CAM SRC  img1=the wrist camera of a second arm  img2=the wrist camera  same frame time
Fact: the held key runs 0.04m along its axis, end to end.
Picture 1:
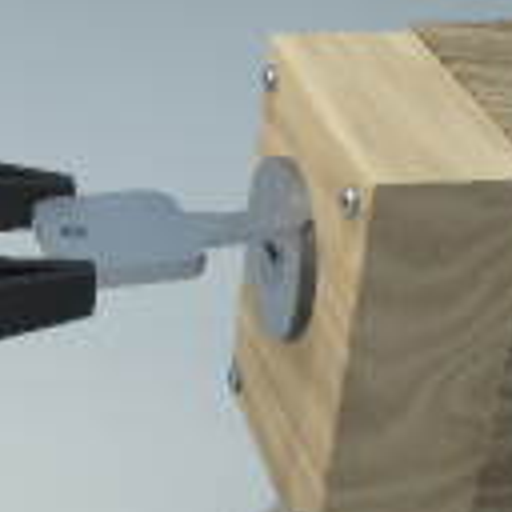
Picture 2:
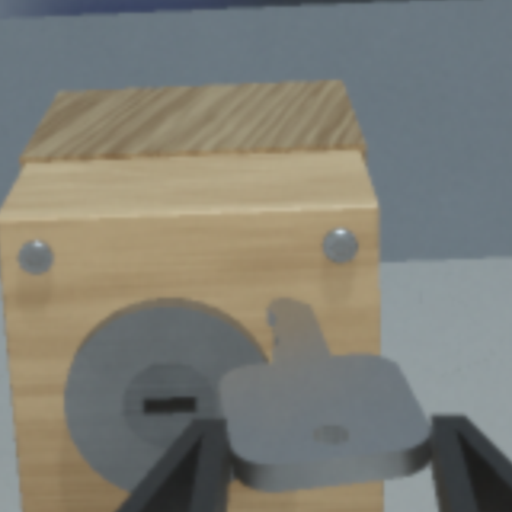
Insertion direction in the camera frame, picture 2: [0.01, -0.20, 0.98]
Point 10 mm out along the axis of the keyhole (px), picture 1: (211, 252)
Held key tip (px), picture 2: (280, 305)
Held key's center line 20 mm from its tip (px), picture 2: (305, 375)
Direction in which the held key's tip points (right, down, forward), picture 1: [0.96, -0.10, 0.26]
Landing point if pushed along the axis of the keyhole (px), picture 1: (310, 218)
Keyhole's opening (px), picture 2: (169, 405)
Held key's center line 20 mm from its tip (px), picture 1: (181, 231)
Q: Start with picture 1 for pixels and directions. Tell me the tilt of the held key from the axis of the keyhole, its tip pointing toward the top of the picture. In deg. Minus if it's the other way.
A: 3
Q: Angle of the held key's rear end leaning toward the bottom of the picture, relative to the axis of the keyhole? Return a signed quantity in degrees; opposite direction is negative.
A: 3
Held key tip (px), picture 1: (309, 218)
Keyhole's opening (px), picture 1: (271, 249)
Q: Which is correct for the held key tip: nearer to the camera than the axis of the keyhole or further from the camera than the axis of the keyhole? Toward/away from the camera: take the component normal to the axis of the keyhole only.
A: Nearer
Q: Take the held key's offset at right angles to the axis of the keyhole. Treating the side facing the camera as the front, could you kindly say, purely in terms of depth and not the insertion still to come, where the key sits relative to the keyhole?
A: In front of it
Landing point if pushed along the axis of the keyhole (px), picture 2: (280, 304)
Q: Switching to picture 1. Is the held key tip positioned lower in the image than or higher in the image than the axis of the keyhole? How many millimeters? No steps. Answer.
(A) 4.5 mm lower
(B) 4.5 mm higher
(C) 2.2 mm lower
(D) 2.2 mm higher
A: B
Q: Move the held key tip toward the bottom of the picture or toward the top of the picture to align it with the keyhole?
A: Down
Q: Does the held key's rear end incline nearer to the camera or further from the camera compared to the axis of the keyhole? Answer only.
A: Nearer
